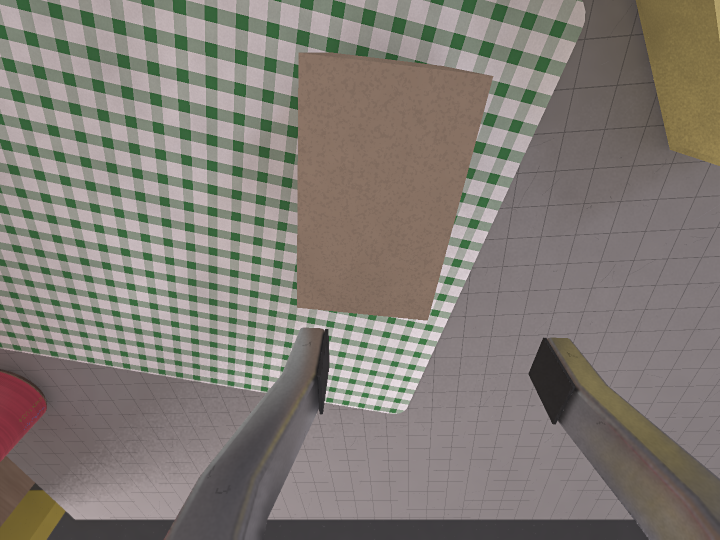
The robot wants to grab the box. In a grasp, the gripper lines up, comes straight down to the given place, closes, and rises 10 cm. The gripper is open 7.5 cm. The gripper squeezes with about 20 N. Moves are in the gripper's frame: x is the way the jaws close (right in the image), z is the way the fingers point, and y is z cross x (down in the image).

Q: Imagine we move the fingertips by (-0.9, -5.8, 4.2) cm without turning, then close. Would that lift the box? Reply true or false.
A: false

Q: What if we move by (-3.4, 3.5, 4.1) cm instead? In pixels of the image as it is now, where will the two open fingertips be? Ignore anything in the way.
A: (273, 336) and (417, 342)

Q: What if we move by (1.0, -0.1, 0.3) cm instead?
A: (356, 341) and (560, 350)
